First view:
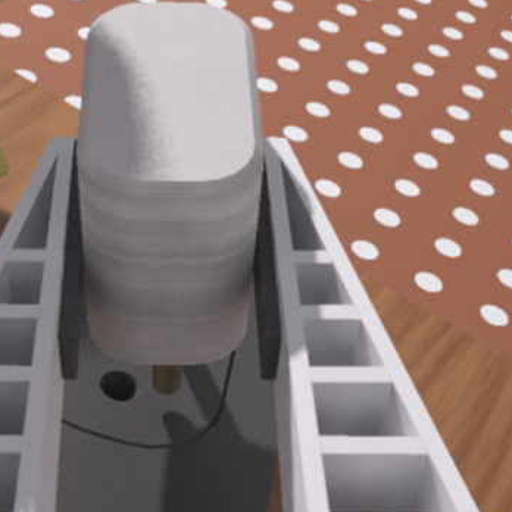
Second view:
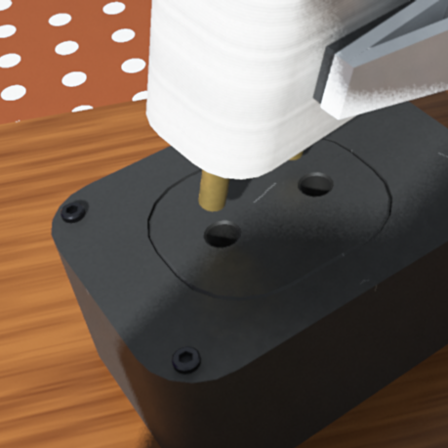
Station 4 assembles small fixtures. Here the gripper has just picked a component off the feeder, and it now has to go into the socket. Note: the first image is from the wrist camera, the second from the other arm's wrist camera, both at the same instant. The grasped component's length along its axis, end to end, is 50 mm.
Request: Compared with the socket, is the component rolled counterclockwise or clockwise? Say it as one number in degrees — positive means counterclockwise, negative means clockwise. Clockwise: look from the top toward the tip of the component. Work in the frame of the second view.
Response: +12
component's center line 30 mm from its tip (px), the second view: (282, 26)
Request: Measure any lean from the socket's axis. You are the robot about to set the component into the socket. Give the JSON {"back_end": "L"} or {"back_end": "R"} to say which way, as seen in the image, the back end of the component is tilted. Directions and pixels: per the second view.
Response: {"back_end": "R"}
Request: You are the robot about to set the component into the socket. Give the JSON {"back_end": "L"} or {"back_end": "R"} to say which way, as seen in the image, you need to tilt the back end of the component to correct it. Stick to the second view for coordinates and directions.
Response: {"back_end": "L"}
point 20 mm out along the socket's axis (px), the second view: (260, 112)
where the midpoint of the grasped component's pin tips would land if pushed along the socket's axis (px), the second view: (254, 194)
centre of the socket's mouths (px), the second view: (270, 208)
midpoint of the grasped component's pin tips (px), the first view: (166, 334)
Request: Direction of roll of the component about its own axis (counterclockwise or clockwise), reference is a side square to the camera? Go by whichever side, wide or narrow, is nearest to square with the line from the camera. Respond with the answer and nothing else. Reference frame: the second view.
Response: clockwise
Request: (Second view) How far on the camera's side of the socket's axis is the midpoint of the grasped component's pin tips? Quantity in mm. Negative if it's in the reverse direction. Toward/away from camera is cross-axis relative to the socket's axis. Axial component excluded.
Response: -4
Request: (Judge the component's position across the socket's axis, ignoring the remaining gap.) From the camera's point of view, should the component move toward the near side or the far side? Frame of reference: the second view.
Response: Toward the near side.
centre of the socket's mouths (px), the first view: (133, 343)
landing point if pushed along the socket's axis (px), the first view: (161, 351)
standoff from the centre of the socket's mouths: 4 mm
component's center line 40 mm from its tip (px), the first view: (169, 143)
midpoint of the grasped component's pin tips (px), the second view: (252, 177)
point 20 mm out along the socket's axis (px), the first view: (159, 250)
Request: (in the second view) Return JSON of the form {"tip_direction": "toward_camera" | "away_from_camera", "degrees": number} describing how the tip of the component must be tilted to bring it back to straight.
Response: {"tip_direction": "toward_camera", "degrees": 4}
